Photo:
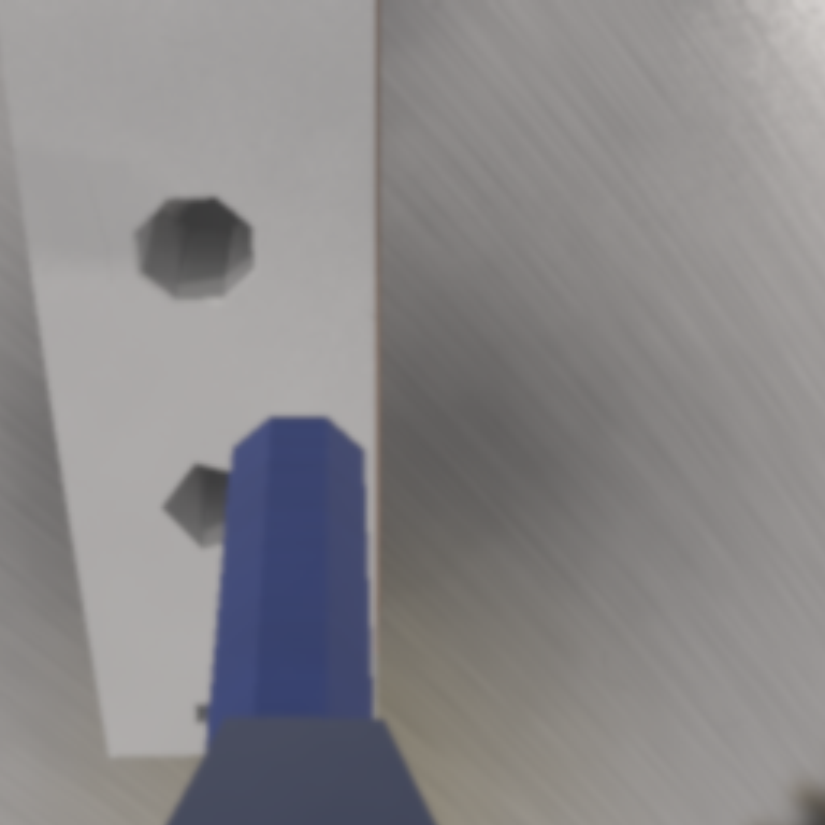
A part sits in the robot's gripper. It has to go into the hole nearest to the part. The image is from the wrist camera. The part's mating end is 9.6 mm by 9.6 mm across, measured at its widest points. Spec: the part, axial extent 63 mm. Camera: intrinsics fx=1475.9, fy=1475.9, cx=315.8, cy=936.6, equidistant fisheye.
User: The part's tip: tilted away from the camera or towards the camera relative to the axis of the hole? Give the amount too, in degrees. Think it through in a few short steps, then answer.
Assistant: Tip at (298, 467)
20 mm back along its center line: (293, 640)
If it were straight, that would be at (293, 640)
The difference has a component of 0.0 px towards the camera
At about 12.14 px/mm, that's 0.0 / 12.14 = 0.0 mm
Its rear end leans asin(0.0 / 20) = 0° that way
Answer: 0°
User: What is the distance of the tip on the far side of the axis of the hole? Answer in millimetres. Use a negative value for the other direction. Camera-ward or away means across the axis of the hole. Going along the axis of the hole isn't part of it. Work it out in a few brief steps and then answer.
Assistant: Tip at (298, 467), hole at (195, 251)
Gap along the axis ≈ 41.1 mm
Pushed straight in, it lands at (305, 240)
Its miss has a component of 21.2 px towards the camera
Scale that way ≈ 9.19 px/mm
Offset = 21.2 / 9.19 = 2.3 mm
Answer: -2.3
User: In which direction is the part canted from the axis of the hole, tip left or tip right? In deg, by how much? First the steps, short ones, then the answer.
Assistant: Tip at (298, 467)
20 mm back along its center line: (293, 640)
If it were straight, that would be at (293, 640)
The difference has a component of 0.0 px right
At about 15.84 px/mm, that's 0.0 / 15.84 = 0.0 mm
Its rear end leans asin(0.0 / 20) = 0° that way
Answer: 0°
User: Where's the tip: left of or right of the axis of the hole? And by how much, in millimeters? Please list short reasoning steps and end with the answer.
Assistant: Tip at (298, 467), hole at (195, 251)
Gap along the axis ≈ 41.1 mm
Pushed straight in, it lands at (305, 240)
Its miss has a component of 107.8 px right
Scale that way ≈ 10.46 px/mm
Offset = 107.8 / 10.46 = 10.3 mm
Answer: right, 10.3 mm
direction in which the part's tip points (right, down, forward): [0.01, -0.78, 0.63]
